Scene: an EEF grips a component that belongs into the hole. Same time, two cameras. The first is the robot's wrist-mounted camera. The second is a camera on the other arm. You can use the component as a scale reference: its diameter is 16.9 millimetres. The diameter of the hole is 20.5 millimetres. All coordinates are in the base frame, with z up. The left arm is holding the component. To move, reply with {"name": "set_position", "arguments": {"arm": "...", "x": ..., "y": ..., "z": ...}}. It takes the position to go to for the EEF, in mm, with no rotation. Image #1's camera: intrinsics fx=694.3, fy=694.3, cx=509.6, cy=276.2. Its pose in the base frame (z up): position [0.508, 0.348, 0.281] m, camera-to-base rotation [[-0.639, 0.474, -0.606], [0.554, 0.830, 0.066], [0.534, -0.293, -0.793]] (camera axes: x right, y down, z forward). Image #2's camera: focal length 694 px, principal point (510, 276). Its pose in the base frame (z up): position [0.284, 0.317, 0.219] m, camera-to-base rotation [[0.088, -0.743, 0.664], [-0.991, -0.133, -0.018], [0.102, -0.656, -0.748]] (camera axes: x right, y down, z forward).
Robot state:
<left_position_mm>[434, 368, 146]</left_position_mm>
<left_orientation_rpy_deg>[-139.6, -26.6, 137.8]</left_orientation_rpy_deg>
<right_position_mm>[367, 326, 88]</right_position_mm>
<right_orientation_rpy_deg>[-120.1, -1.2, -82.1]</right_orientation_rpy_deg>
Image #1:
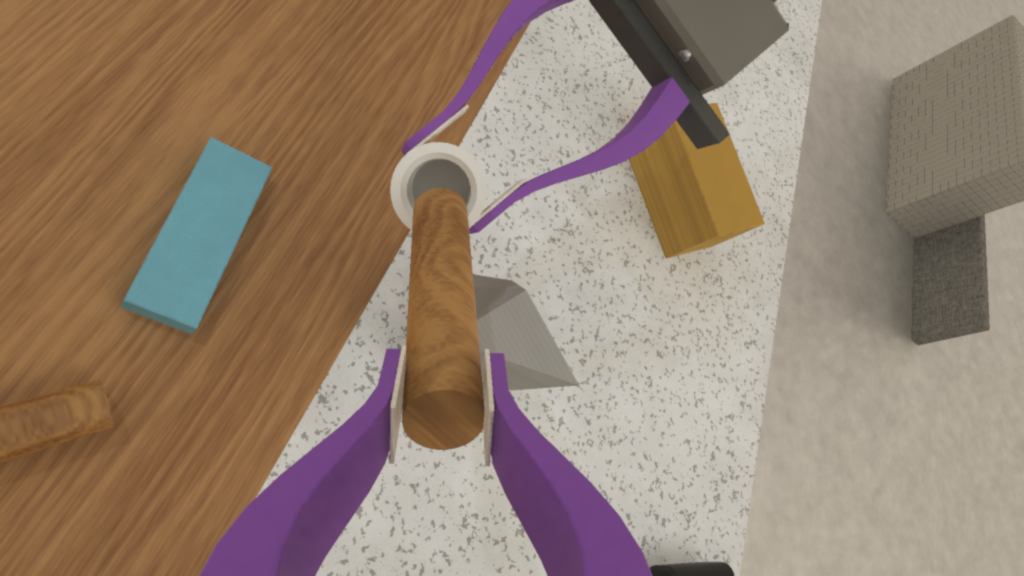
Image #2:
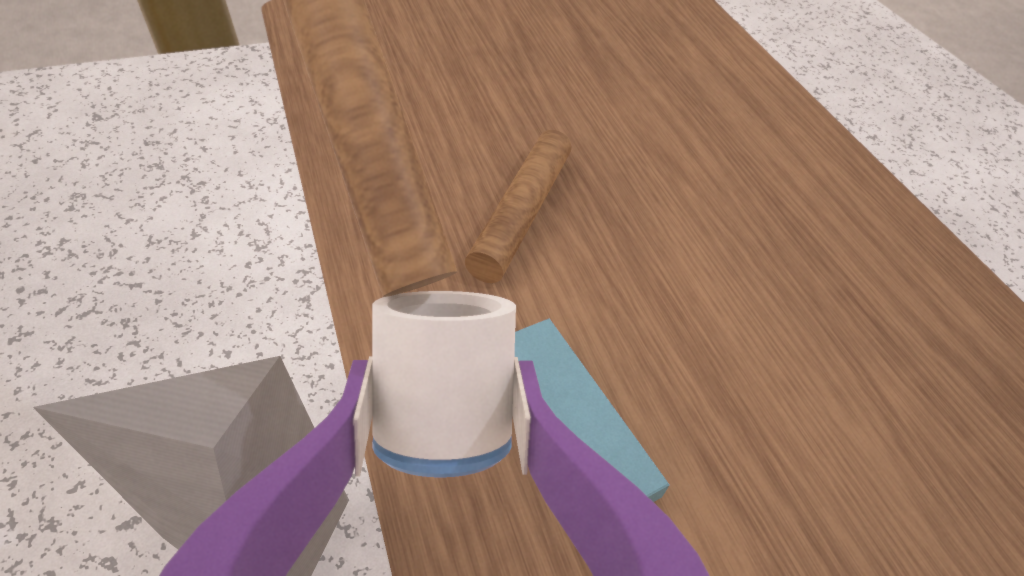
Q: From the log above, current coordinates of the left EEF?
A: [434, 368, 146]

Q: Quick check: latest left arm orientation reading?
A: [-139.6, -26.6, 137.8]

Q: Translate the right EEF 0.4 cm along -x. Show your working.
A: Now at [367, 326, 88]
Move by [-4, 0, 0]
x: 367 - 4 = 363
y: 326 + 0 = 326
z: 88 + 0 = 88
Final answer: {"name": "set_position", "arguments": {"arm": "right", "x": 363, "y": 326, "z": 88}}
